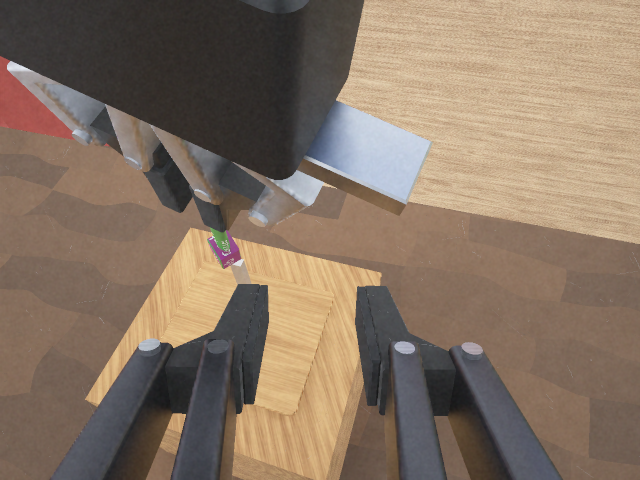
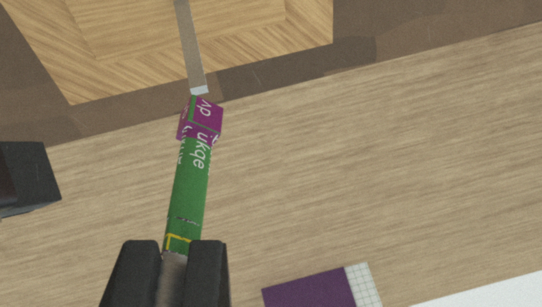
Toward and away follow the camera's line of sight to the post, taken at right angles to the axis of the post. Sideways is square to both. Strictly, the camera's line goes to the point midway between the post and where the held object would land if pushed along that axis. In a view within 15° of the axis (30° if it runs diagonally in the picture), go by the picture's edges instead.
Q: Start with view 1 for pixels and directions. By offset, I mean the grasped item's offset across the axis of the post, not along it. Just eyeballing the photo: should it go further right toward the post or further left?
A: It should go further right.
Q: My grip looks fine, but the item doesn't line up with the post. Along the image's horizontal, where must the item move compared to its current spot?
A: To the right of it.
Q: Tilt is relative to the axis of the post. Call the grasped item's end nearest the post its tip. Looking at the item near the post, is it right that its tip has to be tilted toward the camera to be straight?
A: Yes
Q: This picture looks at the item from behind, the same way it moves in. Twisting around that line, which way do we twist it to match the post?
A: Counterclockwise.
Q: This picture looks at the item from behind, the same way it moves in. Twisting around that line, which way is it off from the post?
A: Clockwise.
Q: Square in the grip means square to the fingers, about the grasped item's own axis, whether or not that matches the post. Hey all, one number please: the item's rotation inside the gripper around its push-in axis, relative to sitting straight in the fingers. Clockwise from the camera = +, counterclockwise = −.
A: 31.5°
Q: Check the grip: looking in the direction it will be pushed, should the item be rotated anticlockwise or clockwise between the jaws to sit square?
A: It should be rotated anticlockwise between the jaws.
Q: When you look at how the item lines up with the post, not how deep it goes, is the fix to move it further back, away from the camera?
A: Yes
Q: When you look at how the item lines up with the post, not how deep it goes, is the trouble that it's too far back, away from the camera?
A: No
